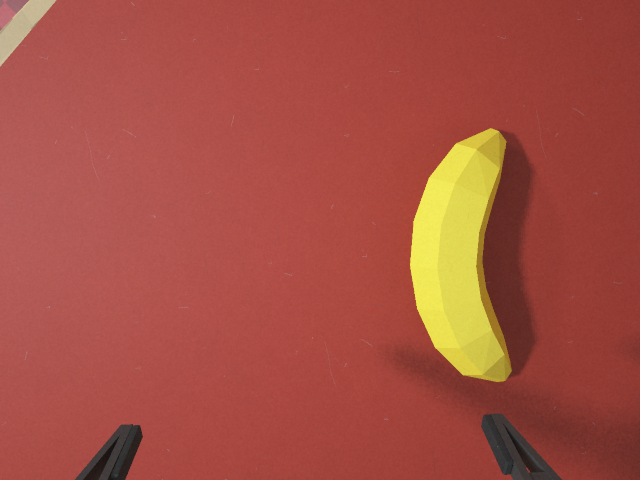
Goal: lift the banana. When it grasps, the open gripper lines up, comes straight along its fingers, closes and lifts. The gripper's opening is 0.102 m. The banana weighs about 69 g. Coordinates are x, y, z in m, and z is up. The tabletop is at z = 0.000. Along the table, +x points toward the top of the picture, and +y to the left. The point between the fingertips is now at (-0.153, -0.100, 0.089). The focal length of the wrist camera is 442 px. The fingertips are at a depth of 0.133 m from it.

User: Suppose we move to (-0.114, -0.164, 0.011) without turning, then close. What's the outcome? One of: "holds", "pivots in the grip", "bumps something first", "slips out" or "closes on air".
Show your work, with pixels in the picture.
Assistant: Open fingertips: (337, 265) and (551, 260)
Their height above the table: 0.011 m
Way in: clear.
The fingers overlap it by 0.020 m from their tips.
Width at the pads: 0.033 m
Once gripped, the pads press on it about 5° from head-on.
Weight: about 69 g
Center of mass: (459, 262)
The pads can hold that.
Answer: holds

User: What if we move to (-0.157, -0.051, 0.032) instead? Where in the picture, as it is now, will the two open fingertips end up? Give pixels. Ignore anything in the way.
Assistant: (74, 375) and (315, 369)

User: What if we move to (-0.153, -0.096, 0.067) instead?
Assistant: (152, 399) and (445, 390)

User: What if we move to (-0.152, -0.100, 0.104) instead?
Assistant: (120, 457) and (503, 445)
